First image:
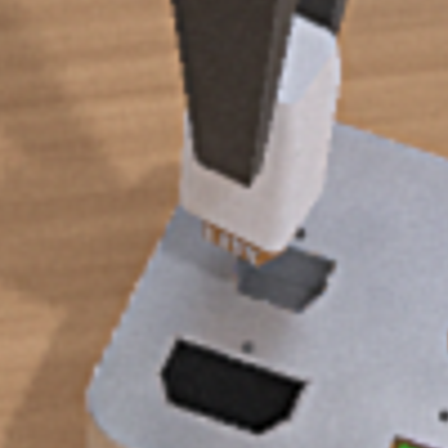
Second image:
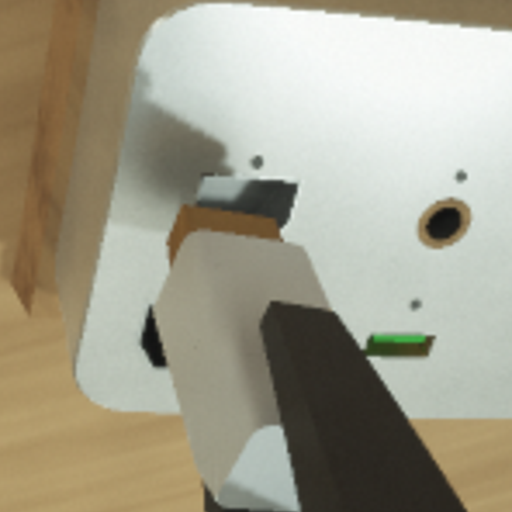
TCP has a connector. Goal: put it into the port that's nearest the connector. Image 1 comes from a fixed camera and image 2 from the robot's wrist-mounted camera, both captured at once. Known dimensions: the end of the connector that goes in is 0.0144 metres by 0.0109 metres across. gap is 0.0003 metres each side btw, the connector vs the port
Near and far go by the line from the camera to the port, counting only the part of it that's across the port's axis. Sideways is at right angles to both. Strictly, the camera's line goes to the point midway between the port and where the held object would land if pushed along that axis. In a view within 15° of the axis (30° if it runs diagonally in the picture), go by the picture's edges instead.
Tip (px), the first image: (246, 227)
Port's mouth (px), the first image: (281, 274)
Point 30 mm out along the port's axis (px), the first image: (293, 150)
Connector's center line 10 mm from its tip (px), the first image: (251, 189)
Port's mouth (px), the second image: (243, 211)
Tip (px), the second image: (214, 240)
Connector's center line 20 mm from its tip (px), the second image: (249, 337)
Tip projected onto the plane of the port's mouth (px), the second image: (202, 207)
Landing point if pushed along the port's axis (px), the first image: (244, 260)
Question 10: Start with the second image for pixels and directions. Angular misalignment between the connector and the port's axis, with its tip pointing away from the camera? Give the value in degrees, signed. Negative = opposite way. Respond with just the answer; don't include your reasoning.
-4
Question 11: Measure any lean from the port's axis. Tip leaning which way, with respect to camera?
Toward the camera.
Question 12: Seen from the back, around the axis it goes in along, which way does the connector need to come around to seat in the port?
Counterclockwise
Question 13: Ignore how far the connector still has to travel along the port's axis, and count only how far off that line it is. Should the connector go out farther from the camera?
Yes
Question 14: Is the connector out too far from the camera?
No
